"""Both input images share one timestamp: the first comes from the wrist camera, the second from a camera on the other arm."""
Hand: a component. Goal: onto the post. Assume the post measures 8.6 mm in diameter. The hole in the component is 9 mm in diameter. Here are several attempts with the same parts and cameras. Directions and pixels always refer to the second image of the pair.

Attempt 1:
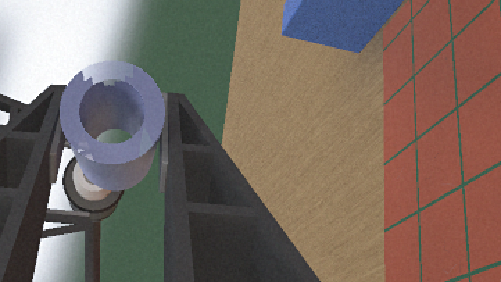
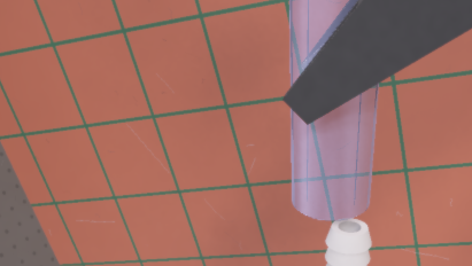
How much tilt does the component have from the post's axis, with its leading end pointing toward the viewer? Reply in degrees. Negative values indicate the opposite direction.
-3
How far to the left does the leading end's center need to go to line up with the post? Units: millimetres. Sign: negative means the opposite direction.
-3.8
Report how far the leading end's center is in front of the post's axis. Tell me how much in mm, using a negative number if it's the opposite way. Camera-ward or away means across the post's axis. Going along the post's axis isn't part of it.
-3.9
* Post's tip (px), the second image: (349, 226)
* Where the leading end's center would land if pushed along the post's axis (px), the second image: (330, 215)

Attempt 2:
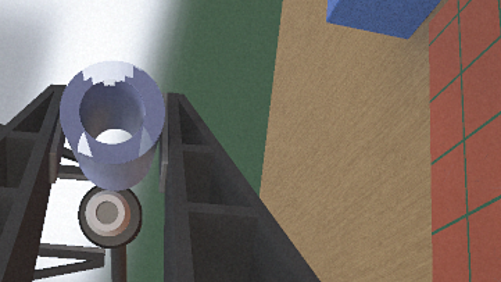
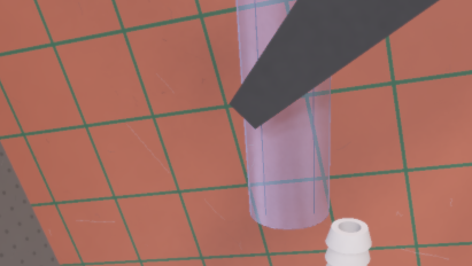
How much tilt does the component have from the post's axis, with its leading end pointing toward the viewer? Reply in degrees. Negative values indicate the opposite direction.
1
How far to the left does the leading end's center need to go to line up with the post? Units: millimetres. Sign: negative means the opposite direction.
-11.0
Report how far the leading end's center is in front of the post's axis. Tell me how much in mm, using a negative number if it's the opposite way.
-1.9
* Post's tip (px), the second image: (349, 226)
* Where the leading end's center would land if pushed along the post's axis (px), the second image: (289, 219)

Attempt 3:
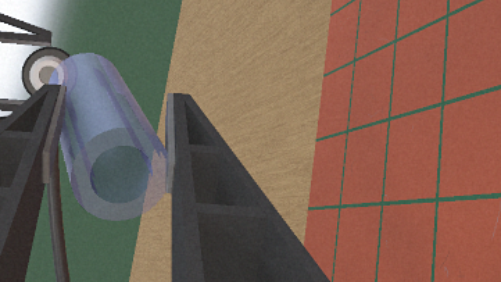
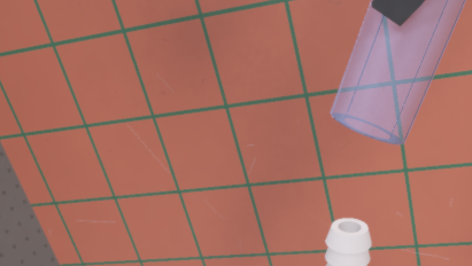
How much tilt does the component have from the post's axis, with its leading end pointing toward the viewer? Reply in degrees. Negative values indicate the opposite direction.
7
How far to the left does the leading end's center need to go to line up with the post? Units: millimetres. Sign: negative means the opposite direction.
1.9
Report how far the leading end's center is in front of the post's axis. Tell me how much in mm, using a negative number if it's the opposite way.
-7.4
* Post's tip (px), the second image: (349, 226)
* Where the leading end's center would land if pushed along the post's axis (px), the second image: (360, 209)

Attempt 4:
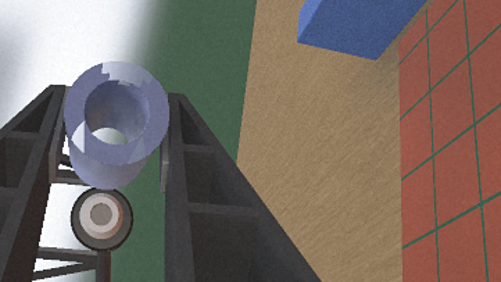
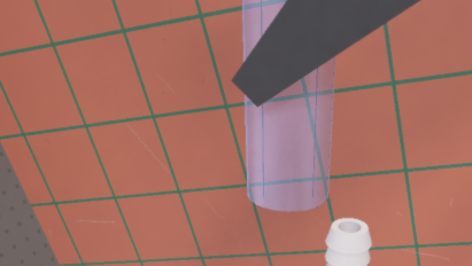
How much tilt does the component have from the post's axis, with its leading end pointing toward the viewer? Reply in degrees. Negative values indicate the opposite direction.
2
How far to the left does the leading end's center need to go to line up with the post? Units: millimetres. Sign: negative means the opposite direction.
-11.3
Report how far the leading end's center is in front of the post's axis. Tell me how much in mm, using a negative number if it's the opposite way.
-1.4
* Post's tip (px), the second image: (349, 226)
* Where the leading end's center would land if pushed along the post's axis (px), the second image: (288, 220)

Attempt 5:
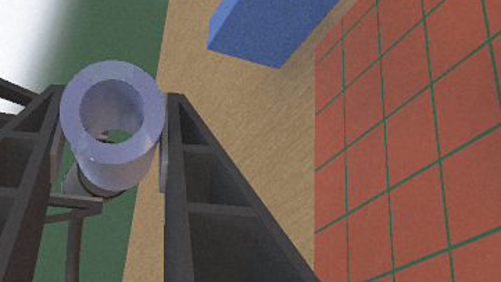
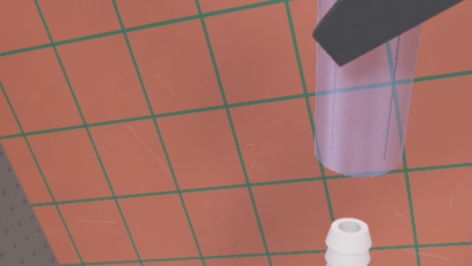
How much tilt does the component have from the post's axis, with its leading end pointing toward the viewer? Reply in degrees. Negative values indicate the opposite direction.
-10
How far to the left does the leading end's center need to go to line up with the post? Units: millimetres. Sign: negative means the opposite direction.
0.6
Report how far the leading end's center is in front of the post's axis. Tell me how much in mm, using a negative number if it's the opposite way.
2.2
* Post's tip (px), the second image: (349, 226)
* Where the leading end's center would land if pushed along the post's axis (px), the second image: (352, 233)
